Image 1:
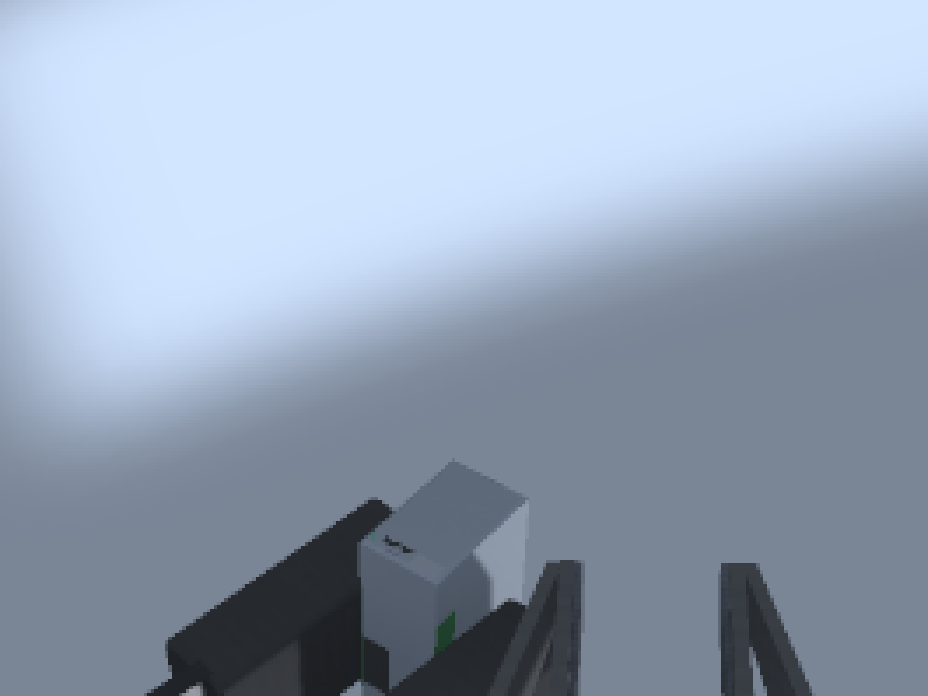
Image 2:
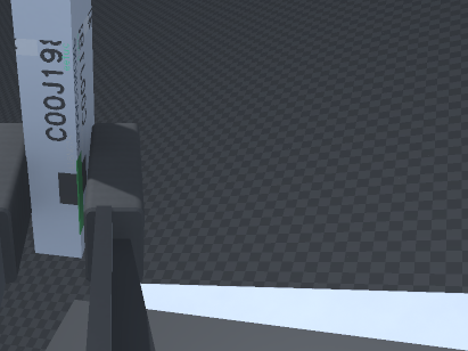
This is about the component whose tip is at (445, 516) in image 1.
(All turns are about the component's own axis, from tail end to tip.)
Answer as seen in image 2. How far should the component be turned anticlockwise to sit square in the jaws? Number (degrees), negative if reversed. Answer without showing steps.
9
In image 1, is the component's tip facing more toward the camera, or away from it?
toward
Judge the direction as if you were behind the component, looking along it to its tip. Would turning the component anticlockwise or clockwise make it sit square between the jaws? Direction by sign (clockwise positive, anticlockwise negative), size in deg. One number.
-9
